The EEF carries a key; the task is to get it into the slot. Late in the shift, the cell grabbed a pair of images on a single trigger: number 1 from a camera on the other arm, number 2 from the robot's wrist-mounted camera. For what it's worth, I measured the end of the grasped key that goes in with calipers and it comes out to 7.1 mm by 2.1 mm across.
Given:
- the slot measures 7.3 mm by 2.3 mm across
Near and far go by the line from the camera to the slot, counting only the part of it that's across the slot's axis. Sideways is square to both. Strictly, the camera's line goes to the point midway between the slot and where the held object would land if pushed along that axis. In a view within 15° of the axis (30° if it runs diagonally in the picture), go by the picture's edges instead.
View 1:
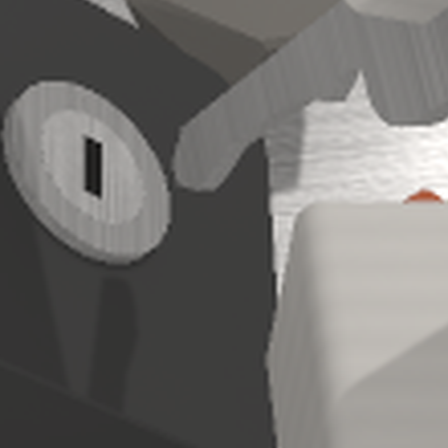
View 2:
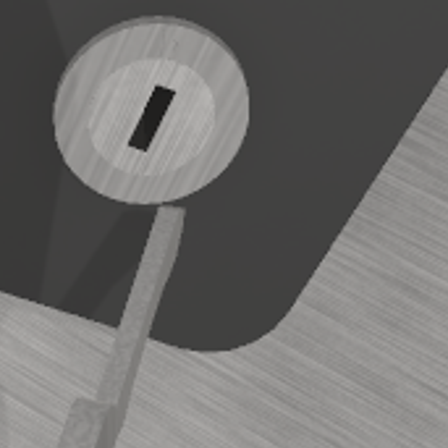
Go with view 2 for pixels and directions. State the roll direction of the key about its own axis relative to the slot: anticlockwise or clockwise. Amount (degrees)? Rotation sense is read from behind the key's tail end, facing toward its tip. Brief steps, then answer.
Across its tip, its midline runs from (164, 212) to (184, 216)
Matched to the slot, that would run from (165, 210) to (183, 219)
So it's rolled about 22° anticlockwise
Answer: Anticlockwise, 22°

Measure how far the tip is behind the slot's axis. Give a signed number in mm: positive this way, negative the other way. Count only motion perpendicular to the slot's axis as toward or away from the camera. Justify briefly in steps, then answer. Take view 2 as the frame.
View 2: tip at (174, 214), slot at (151, 118)
View 1: tip at (183, 173), slot at (92, 167)
Let g be the gap along the axis, d the offset away from view 2's camera, and s the offset to the right in view 2
s ≈ 1.4 mm
In view 2 it looks 9.5 mm out along the axis: 0.5 g + 0.86 d - 0.01 s = 9.5
In view 1 it looks 6.4 mm out along the axis: 0.81 g - 0.23 d + 0.54 s = 6.4
Solving: g = 8.7 mm, d = 6.0 mm
Answer: 6.0

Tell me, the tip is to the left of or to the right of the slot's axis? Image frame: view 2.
Right

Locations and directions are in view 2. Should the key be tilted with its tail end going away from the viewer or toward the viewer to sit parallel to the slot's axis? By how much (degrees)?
Toward, 7°

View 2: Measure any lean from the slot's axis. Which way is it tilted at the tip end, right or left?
right
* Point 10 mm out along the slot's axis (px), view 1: (158, 112)
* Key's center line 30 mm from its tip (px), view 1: (361, 39)
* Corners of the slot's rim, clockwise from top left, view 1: (83, 134), (100, 143), (101, 200), (83, 191)
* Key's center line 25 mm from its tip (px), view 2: (114, 399)
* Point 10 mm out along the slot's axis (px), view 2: (156, 172)
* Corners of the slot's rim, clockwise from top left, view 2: (156, 83), (176, 91), (146, 152), (126, 145)
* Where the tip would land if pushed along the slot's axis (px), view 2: (169, 167)
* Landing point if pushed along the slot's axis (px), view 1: (126, 218)

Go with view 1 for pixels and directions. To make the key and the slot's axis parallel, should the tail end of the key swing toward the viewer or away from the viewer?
Away
